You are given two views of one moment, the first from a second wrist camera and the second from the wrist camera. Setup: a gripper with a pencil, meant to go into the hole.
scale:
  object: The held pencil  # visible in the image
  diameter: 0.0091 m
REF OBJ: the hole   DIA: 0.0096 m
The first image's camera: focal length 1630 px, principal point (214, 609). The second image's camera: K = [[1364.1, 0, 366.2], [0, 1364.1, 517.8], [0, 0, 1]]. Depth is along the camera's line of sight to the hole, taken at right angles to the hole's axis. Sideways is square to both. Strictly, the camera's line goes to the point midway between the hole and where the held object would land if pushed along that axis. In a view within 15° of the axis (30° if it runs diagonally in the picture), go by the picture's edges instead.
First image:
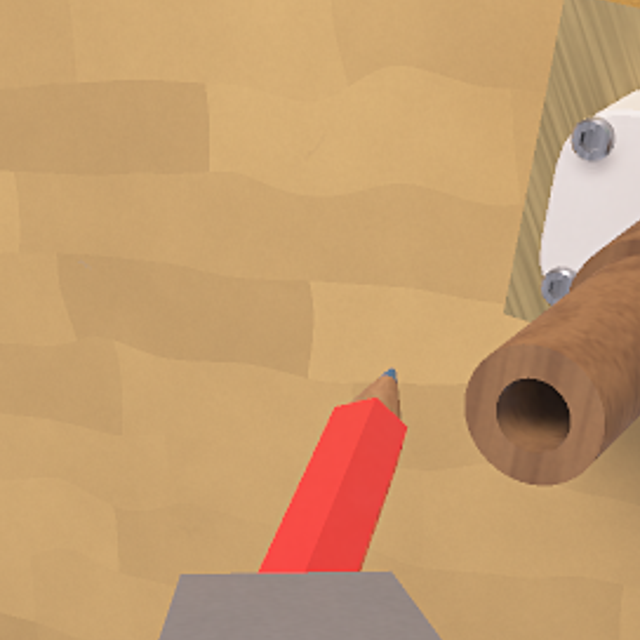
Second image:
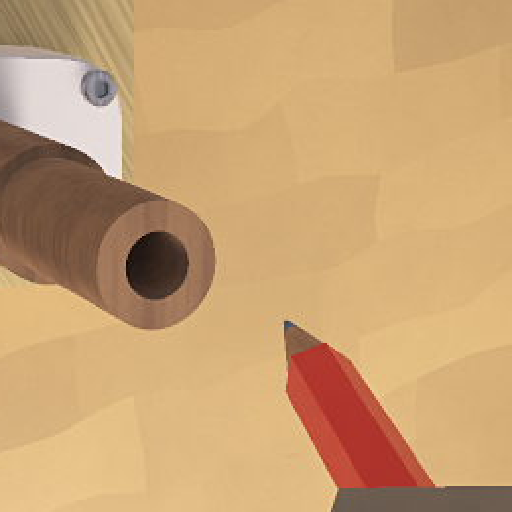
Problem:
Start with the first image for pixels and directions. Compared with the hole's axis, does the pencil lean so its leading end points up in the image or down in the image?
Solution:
Up
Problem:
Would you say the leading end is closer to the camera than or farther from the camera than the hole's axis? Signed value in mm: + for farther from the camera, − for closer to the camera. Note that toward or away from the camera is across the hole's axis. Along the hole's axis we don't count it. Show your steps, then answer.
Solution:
The first image: leading end at (391, 371), hole at (533, 416)
The second image: leading end at (286, 322), hole at (157, 266)
Let g be the gap along the axis, d the offset away from the first image's camera, and s the offset downward in the first image
s ≈ -14.4 mm
In the first image it looks 8.4 mm out along the axis: 0.53 g + 0.85 d + 0.06 s = 8.4
In the second image it looks -0.7 mm across the axis (down is positive): -0.98 d - 0.18 s = -0.7
Solving: g = 12.1 mm, d = 3.4 mm
Answer: 3.4
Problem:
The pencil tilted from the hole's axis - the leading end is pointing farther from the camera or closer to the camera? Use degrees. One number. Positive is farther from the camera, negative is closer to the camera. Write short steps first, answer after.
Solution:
Leading end at (391, 371)
30 mm back along its center line: (350, 475)
If it were straight, that would be at (255, 471)
The difference has a component of 60.5 px closer to the camera
At about 7.74 px/mm, that's 60.5 / 7.74 = 7.8 mm
Its tail end leans asin(7.8 / 30) = 15° that way, so its leading end points farther from the camera
Answer: 15
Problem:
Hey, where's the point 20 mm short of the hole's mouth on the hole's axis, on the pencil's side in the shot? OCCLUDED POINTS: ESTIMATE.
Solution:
(460, 480)
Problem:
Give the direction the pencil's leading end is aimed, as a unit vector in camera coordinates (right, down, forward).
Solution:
[0.23, -0.47, 0.85]
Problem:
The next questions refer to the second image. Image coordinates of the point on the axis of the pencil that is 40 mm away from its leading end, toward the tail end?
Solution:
(358, 443)
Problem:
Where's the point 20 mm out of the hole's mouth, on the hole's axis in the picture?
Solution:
(228, 300)
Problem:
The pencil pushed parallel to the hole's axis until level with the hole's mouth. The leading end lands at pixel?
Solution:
(241, 301)
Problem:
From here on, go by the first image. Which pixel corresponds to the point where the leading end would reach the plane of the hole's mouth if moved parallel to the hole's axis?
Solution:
(439, 337)
